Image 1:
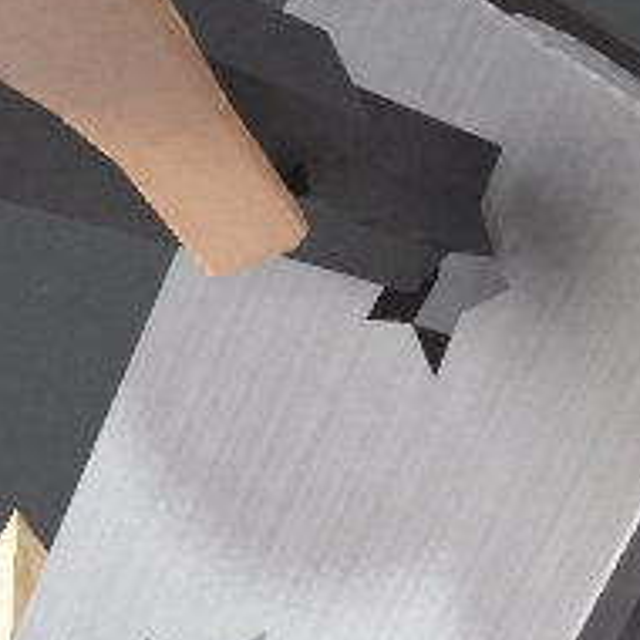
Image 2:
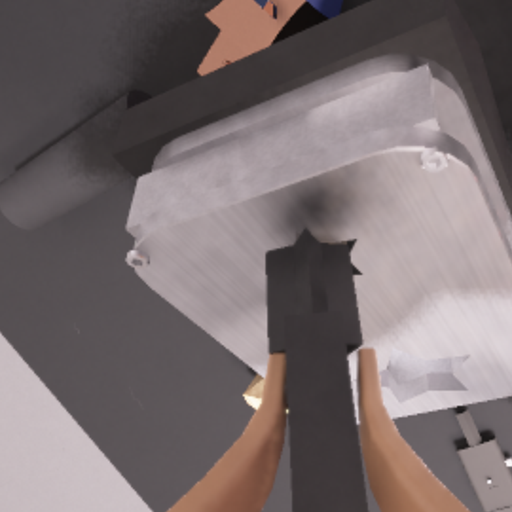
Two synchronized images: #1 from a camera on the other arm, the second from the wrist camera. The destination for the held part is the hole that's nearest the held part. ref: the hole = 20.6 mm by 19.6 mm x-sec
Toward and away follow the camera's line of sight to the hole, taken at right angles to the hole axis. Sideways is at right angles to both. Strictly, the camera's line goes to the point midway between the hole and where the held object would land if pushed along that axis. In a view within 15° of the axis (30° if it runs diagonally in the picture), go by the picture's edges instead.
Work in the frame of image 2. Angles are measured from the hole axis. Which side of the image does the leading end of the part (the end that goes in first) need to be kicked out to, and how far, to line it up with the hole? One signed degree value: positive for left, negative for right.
-5°
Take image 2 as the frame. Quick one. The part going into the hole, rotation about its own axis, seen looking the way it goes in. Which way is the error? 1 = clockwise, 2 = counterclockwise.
1
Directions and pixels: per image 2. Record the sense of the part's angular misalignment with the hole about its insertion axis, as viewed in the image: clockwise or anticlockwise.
clockwise
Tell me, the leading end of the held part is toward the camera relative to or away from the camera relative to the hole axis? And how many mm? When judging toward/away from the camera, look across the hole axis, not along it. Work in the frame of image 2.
toward, 6 mm
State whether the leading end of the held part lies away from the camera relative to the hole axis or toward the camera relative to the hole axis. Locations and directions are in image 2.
toward
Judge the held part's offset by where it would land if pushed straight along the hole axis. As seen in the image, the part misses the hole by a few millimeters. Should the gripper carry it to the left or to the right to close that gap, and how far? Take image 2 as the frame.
To the right, 3 mm
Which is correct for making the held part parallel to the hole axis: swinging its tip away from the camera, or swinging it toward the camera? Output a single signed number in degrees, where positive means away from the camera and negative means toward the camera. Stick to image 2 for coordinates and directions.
-4
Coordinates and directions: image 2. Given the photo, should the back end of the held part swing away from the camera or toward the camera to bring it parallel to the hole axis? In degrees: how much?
away, 4°
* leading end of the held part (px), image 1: (442, 206)
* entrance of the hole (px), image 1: (436, 270)
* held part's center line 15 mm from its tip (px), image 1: (332, 166)
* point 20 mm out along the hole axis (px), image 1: (274, 218)
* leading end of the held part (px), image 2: (307, 256)
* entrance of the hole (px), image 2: (320, 260)
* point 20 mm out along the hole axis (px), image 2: (319, 342)
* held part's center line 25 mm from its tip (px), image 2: (316, 360)
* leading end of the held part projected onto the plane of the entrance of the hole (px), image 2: (308, 244)
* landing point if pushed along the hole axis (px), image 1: (466, 214)
